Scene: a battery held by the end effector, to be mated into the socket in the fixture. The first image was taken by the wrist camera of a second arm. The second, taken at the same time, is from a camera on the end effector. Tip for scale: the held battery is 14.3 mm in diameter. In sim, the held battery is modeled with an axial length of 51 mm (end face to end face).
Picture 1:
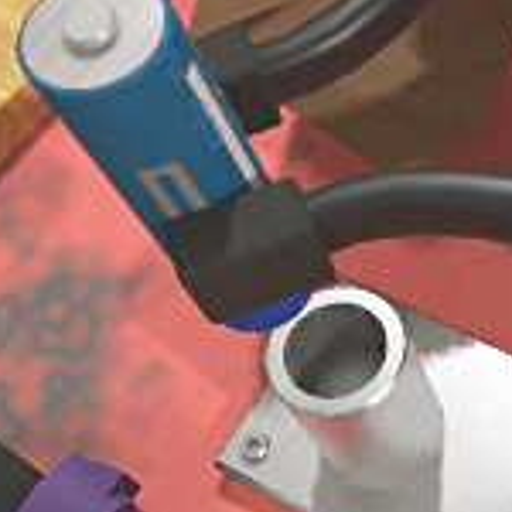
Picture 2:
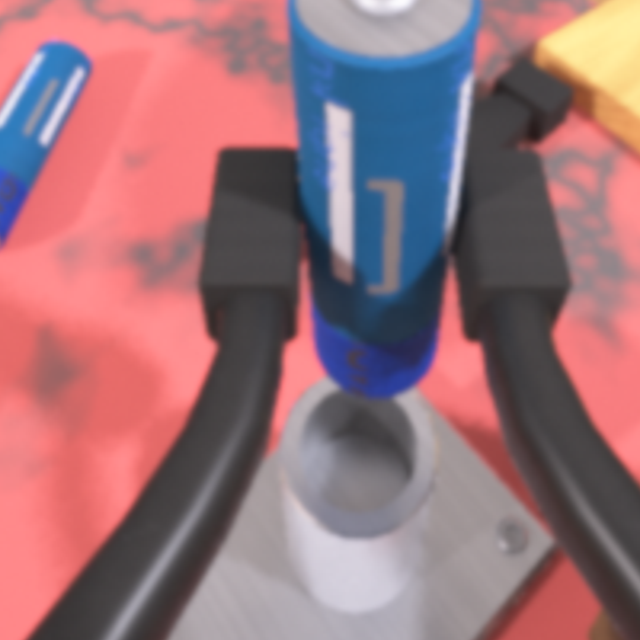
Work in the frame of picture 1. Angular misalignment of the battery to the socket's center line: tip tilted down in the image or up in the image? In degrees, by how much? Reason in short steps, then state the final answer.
Tip at (262, 282)
50 mm back along its center line: (93, 29)
If it were straight, that would be at (91, 20)
The difference has a component of 9.7 px down in the image
At about 9.05 px/mm, that's 9.7 / 9.05 = 1.1 mm
Its tail end leans asin(1.1 / 50) = 1° that way, so its tip points up in the image
Final answer: 1 degree up
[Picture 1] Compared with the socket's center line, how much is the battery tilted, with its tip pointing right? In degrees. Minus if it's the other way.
0
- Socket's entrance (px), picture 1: (335, 349)
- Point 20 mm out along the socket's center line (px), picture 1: (295, 282)
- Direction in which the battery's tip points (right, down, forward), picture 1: [0.07, 0.43, 0.90]
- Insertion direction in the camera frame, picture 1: [0.08, 0.45, 0.89]
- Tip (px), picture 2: (375, 336)
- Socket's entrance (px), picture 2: (358, 445)
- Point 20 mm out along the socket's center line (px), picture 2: (362, 370)
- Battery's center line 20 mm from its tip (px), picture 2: (378, 233)
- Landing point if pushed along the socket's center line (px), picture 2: (370, 413)
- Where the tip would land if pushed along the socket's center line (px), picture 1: (306, 350)
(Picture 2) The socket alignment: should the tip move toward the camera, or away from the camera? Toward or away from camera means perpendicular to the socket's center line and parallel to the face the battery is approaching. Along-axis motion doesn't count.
Toward
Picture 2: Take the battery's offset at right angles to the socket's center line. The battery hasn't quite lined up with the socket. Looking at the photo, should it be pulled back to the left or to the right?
It should be pulled back to the left.
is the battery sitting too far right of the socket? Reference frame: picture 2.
yes
